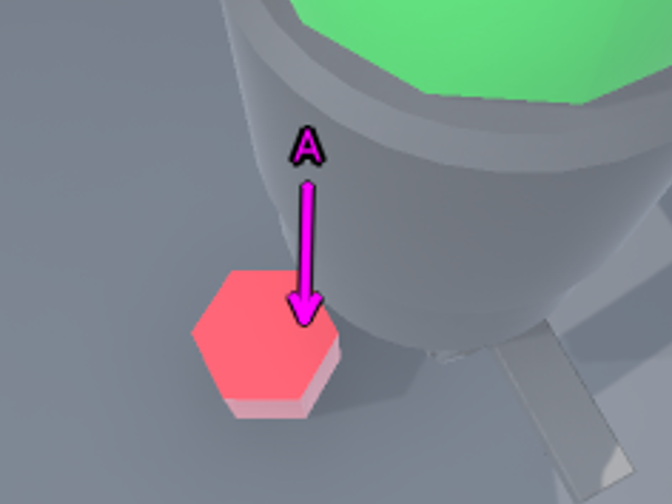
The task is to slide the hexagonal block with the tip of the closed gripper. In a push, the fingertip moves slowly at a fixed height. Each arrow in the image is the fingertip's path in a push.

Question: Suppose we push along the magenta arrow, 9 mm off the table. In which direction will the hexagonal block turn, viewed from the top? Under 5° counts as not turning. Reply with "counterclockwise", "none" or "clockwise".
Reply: clockwise

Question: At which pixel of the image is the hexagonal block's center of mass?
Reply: [269, 346]

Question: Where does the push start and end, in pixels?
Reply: From [307, 186] to [304, 319]
